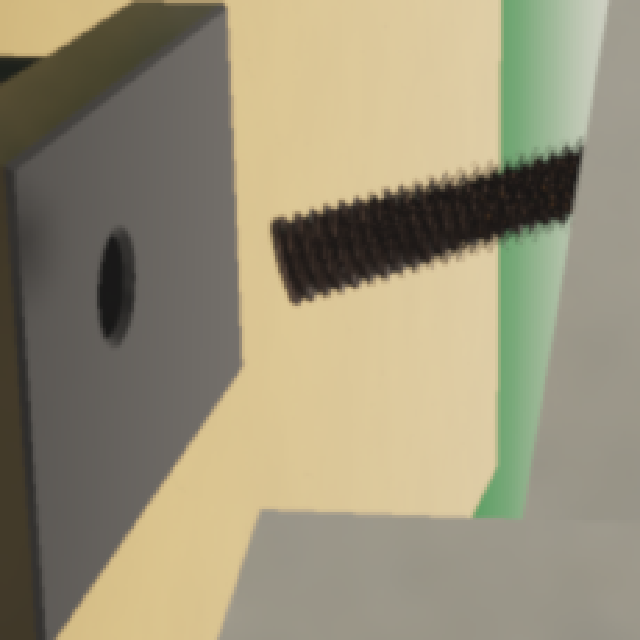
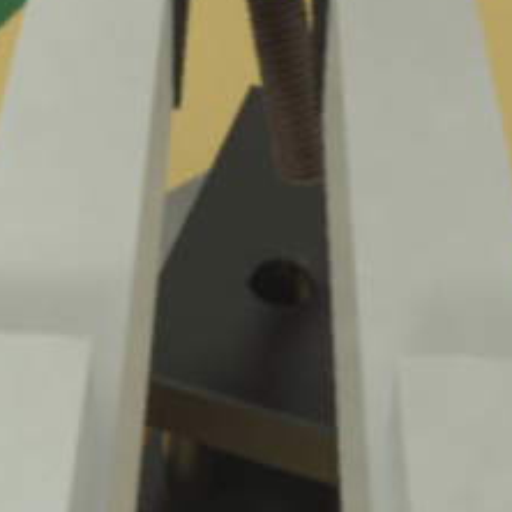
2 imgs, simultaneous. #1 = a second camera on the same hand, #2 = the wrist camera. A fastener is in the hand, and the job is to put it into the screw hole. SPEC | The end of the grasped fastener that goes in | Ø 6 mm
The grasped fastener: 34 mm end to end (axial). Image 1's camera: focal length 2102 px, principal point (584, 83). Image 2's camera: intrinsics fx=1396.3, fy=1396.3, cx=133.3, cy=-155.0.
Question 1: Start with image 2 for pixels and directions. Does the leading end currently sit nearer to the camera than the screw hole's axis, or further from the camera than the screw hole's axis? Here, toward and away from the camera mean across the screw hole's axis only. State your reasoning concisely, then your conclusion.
Image 2: leading end at (306, 170), screw hole at (281, 277)
Image 1: leading end at (282, 262), screw hole at (117, 286)
Let g be the gap along the axis, d the offset away from image 2's camera, and s the offset to the right in image 2
s ≈ 2.0 mm
In image 2 it looks 10.5 mm out along the axis: 0.69 g + 0.73 d - 0.01 s = 10.5
In image 1 it looks 10.0 mm out along the axis: 0.95 g + 0.25 d + 0.16 s = 10.0
Solving: g = 8.5 mm, d = 6.4 mm
=> Further
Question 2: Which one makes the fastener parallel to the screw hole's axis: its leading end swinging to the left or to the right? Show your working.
Leading end at (306, 170)
10 mm back along its center line: (290, 80)
If it were straight, that would be at (310, 92)
The difference has a component of 21.0 px to the left
At about 10.32 px/mm, that's 21.0 / 10.32 = 2.0 mm
Its rear end leans asin(2.0 / 10) = 12° that way, so its leading end points to the right
=> Left
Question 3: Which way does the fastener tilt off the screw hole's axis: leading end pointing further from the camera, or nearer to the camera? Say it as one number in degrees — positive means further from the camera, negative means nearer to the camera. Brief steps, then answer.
If it were straight, the fastener would be seen about 48° from end-on
It's seen about 61° from end-on
Its rear end leans 61 - 48 = 13° further from the camera, so its leading end points nearer to the camera
=> -13
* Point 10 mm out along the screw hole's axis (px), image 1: (281, 291)
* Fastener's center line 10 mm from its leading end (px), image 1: (437, 220)
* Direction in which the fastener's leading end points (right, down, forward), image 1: [-0.96, 0.26, -0.02]
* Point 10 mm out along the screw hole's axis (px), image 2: (284, 203)
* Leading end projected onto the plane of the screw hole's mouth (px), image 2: (303, 232)
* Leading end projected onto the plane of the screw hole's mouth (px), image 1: (149, 259)
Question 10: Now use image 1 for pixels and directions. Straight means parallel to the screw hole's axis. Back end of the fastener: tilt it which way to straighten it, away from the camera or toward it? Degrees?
Toward the camera, 5°
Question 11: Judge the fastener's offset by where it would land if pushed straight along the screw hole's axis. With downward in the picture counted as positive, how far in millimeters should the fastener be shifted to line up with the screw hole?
+1.7 mm
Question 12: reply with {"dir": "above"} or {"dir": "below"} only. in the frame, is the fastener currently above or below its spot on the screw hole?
{"dir": "above"}
